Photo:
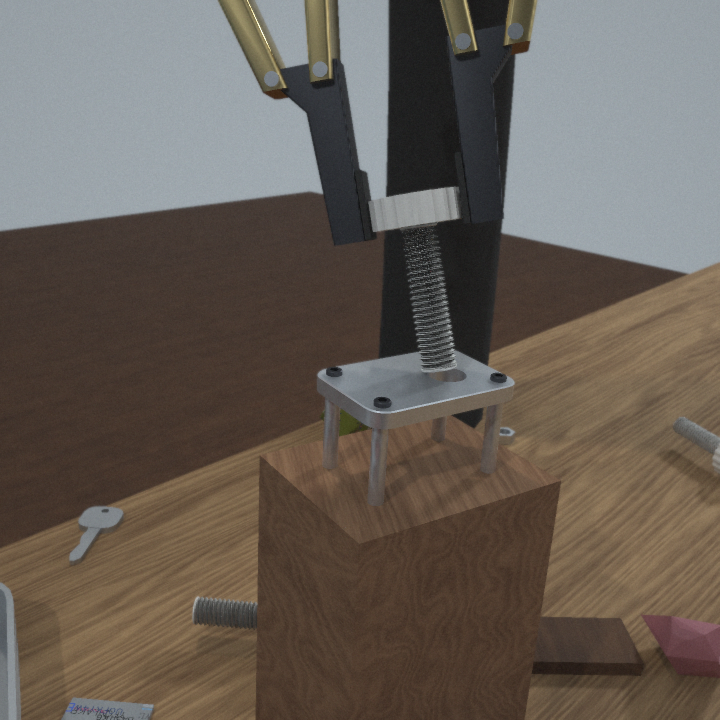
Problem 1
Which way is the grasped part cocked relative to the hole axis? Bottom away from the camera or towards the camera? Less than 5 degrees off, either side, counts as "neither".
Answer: towards
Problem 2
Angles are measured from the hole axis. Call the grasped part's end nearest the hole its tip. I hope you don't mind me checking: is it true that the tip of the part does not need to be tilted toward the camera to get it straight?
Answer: Yes
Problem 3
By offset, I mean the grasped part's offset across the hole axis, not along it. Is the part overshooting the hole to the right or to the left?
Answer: left
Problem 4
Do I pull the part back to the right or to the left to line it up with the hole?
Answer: right
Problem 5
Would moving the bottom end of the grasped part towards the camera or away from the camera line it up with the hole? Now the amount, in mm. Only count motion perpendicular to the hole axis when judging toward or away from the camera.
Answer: 0.5 mm away
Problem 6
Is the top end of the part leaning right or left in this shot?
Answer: Left.
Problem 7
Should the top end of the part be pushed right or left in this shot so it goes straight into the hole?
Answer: Right.
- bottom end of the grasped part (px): (439, 369)
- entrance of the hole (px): (446, 374)
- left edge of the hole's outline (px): (426, 372)
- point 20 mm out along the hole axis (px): (452, 314)
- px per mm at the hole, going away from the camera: 1.1
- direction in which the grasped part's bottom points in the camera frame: [0.16, 0.98, 0.13]
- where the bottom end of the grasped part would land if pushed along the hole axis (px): (438, 374)
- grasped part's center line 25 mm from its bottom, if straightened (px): (446, 293)
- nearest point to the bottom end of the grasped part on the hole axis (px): (447, 369)
